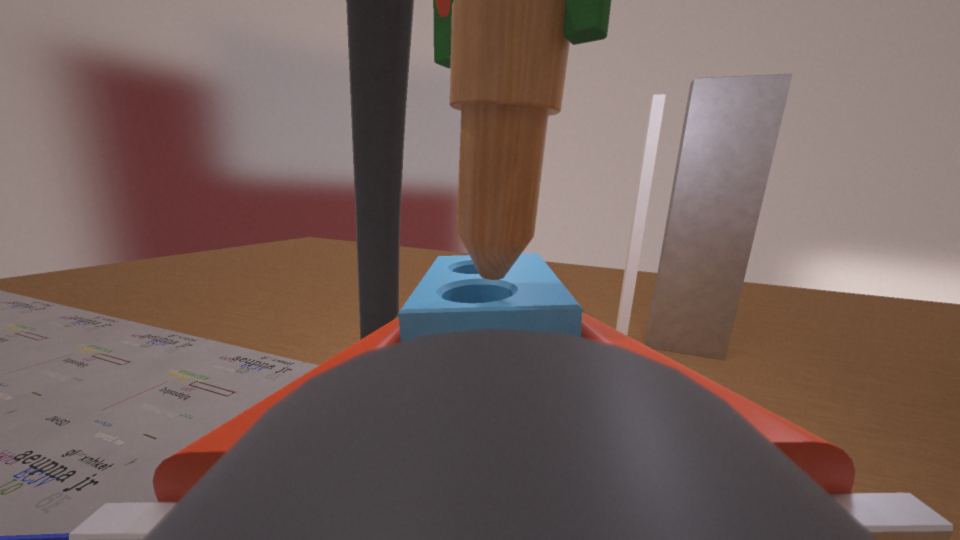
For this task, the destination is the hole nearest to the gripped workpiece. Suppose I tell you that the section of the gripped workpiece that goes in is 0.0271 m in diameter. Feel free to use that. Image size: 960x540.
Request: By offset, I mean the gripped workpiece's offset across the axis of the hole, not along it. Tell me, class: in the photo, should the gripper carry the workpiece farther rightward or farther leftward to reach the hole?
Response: It should carry it farther leftward.
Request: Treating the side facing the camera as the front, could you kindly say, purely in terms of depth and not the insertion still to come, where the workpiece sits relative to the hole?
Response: In front of it
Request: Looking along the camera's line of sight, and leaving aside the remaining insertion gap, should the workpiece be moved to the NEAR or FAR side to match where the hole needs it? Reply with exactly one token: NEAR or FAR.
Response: FAR
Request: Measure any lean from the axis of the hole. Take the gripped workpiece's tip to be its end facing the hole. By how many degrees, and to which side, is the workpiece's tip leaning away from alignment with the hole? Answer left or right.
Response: 5 degrees, left
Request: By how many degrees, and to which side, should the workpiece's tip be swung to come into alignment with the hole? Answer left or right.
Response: 5 degrees, right
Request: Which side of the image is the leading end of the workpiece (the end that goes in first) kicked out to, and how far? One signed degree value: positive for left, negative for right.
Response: 5°
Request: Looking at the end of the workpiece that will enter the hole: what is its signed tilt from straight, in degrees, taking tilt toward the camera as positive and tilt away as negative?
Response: -6°
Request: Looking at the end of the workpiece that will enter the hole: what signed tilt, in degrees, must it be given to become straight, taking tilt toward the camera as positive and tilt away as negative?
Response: 6°
